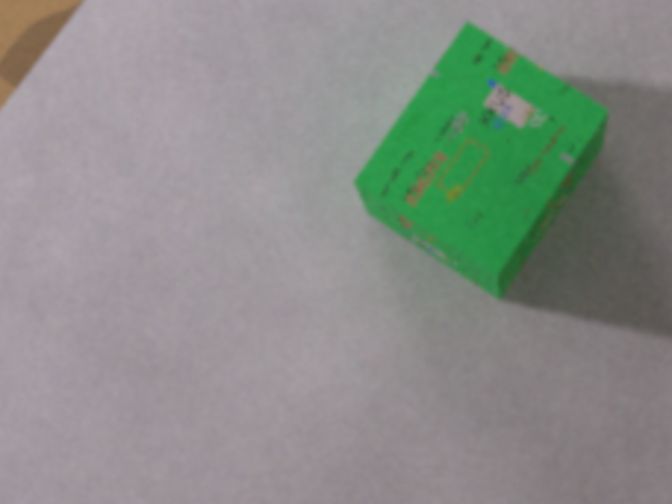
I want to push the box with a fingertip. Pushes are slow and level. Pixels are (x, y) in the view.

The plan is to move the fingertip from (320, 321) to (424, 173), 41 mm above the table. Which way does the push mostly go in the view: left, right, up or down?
up

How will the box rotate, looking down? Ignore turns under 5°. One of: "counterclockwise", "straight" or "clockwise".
clockwise
